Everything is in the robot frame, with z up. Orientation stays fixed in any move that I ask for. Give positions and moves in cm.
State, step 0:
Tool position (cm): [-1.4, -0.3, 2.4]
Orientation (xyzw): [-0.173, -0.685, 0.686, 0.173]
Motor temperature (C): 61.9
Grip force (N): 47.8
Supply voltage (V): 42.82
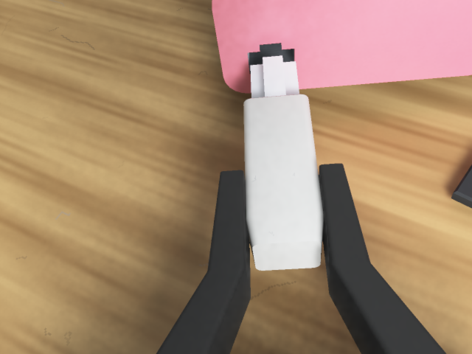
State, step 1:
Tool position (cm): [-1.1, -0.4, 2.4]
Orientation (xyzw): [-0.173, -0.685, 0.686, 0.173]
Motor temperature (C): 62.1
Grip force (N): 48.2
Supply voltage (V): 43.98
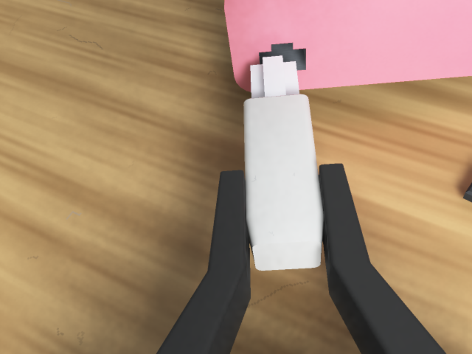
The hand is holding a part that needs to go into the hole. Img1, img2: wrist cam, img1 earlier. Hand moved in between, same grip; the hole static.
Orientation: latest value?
[-0.173, -0.685, 0.686, 0.173]

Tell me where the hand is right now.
[-1.1, -0.4, 2.4]
